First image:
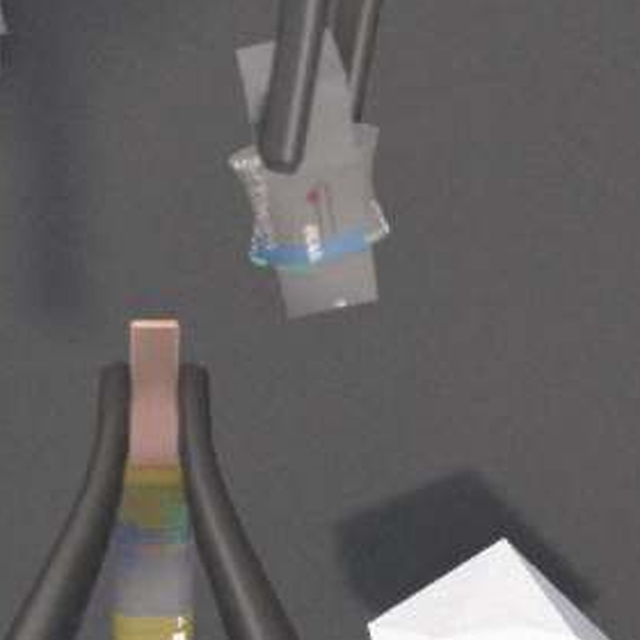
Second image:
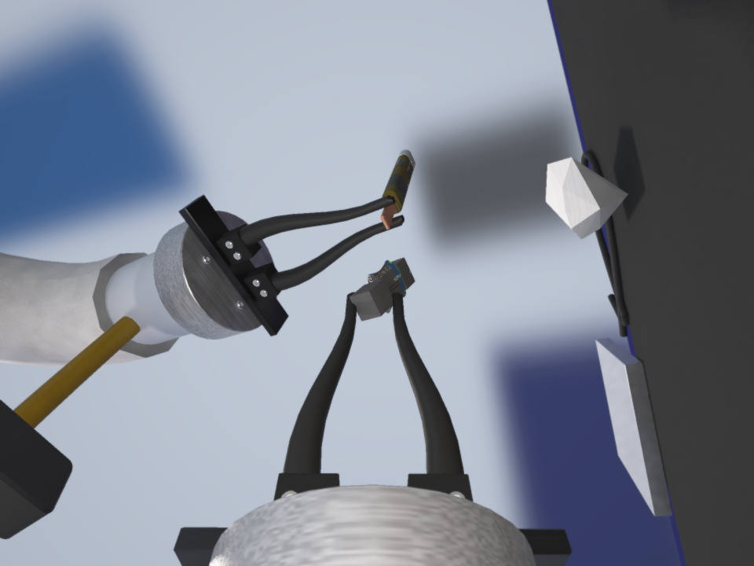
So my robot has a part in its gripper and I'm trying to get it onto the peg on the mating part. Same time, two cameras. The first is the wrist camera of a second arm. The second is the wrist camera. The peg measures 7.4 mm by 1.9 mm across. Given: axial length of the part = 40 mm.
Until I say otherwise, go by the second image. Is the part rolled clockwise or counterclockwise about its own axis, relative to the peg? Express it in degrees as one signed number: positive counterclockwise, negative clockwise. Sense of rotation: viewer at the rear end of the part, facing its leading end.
3

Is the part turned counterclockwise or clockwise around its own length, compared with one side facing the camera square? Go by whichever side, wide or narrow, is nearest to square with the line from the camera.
clockwise

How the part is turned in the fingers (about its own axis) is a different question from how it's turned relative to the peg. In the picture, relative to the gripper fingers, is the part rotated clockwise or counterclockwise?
It's rotated counterclockwise.

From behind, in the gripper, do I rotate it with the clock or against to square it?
with

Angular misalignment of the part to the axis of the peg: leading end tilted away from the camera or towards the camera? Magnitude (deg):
away, 1°

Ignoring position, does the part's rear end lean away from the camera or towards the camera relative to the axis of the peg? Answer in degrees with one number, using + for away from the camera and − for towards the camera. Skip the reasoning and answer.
-1

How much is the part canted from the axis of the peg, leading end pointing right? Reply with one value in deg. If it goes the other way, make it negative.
19

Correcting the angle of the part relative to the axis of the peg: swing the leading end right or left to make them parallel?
left

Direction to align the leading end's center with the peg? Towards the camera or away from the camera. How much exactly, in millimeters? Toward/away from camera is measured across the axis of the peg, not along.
towards, 20.2 mm

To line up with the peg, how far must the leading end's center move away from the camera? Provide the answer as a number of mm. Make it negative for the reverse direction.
-20.2
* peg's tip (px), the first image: (155, 321)
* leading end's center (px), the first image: (327, 292)
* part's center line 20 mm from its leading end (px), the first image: (309, 185)
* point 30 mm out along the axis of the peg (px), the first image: (156, 131)
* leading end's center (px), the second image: (403, 271)
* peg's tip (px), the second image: (384, 223)
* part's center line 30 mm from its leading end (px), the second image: (375, 296)
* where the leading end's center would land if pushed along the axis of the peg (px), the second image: (404, 265)
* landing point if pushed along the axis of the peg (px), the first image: (324, 326)

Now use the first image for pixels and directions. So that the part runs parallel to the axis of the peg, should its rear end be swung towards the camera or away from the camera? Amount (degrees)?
away, 15°

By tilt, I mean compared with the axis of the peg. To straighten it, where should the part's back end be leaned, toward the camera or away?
It should be leaned away from the camera.

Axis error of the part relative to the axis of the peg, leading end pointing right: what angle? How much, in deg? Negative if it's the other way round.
11

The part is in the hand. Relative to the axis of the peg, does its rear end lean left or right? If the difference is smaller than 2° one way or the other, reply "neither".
left
